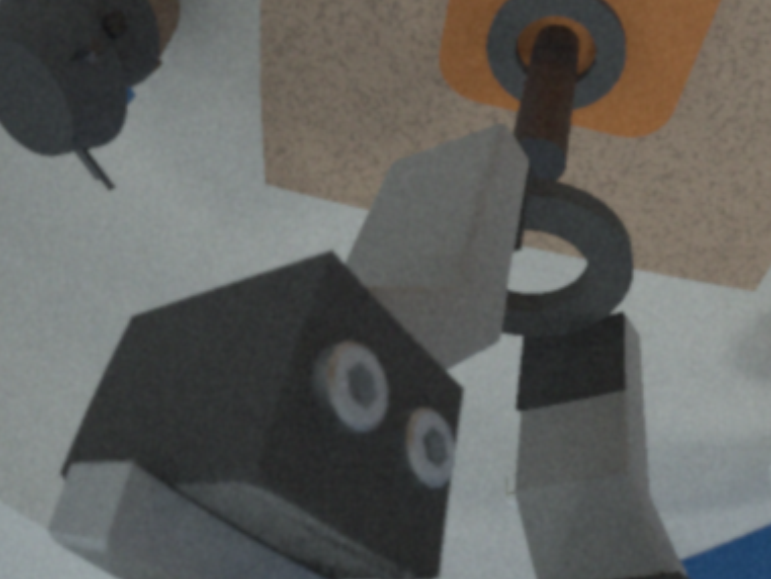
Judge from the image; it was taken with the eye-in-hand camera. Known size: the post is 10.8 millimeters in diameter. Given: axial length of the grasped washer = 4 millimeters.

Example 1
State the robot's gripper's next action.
Tilt the grasped washer's back end 2.9° left, pivoting on its leading end. Then push it straight on.
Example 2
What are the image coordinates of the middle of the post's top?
(536, 162)
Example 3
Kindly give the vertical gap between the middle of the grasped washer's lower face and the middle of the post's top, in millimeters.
22.1 mm
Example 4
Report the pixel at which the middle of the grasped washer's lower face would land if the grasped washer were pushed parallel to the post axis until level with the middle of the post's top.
(541, 165)
